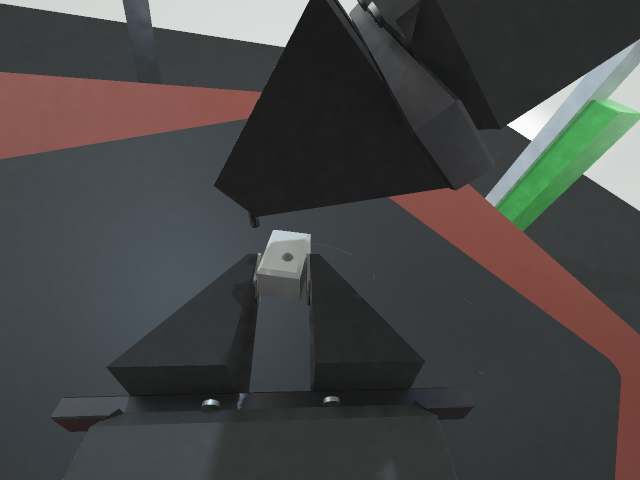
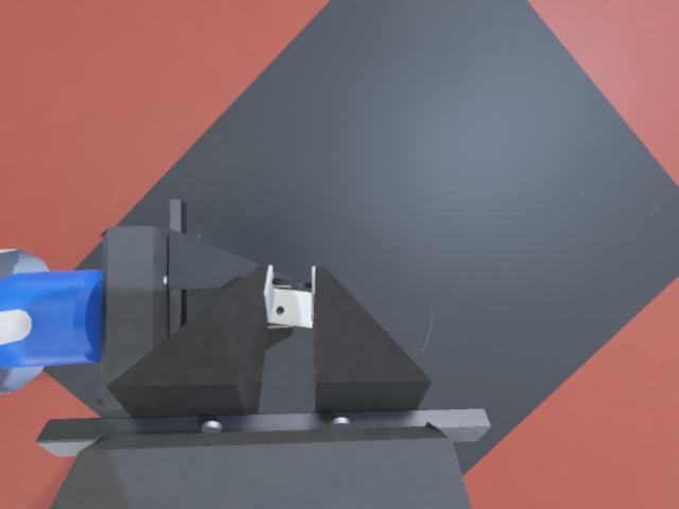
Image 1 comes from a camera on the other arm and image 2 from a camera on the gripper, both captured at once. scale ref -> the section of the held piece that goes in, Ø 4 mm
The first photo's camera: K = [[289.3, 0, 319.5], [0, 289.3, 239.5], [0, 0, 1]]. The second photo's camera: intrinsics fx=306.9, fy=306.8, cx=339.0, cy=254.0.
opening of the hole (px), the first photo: (287, 257)
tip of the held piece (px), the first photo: (255, 225)
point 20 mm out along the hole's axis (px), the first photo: (285, 221)
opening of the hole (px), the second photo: (279, 310)
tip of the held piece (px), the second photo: (297, 283)
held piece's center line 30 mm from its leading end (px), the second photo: (291, 283)
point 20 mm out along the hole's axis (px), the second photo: (276, 314)
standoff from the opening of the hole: 9.4 mm
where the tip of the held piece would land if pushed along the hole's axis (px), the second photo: (298, 283)
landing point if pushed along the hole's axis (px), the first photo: (257, 240)
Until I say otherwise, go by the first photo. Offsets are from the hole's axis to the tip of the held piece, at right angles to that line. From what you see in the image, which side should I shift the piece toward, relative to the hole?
The right
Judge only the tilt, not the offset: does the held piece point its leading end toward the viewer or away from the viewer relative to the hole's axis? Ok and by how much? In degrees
Hard to tell from this view: somewhere between 11° toward and 20° away. I'd look again from closer, or from another side.
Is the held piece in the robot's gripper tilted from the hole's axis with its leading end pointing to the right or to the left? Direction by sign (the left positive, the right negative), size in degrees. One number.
-1
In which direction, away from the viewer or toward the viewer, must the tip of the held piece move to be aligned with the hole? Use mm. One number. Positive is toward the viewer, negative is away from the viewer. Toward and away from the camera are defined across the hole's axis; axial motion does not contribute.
12.3
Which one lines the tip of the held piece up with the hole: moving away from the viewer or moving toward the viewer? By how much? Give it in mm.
toward, 12.3 mm
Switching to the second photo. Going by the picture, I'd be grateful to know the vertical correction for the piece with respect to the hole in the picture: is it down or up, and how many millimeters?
Down, 14.5 mm
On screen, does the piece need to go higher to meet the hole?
No
